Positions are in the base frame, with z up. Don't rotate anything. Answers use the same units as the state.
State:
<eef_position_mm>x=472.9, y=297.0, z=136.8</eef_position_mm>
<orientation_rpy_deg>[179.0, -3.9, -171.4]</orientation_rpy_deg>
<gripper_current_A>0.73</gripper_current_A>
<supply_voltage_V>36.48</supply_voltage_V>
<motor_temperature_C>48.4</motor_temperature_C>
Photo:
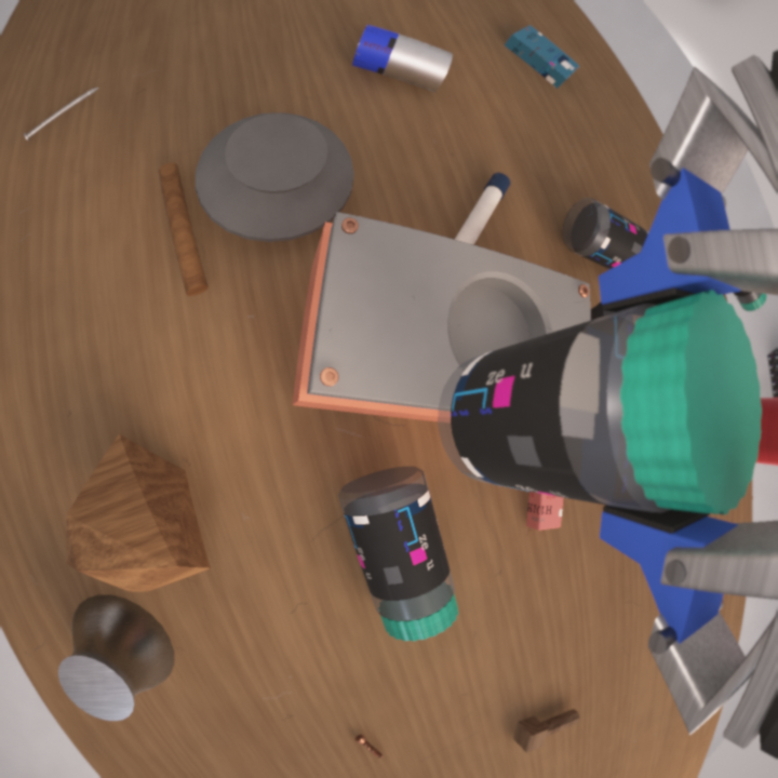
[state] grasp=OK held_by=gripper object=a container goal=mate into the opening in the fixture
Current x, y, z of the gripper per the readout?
x=472.9, y=297.0, z=136.8
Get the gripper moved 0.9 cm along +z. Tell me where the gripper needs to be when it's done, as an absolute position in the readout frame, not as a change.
x=472.9, y=297.0, z=145.8
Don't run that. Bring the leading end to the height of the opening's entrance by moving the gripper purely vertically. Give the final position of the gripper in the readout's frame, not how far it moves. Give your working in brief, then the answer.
Now at x=472.9, y=297.0, z=136.8
Move by x=0.0, y=0.0, z=-19.6
x: 472.9 + 0.0 = 472.9
y: 297.0 + 0.0 = 297.0
z: 136.8 - 19.6 = 117.2
Answer: x=472.9, y=297.0, z=117.2
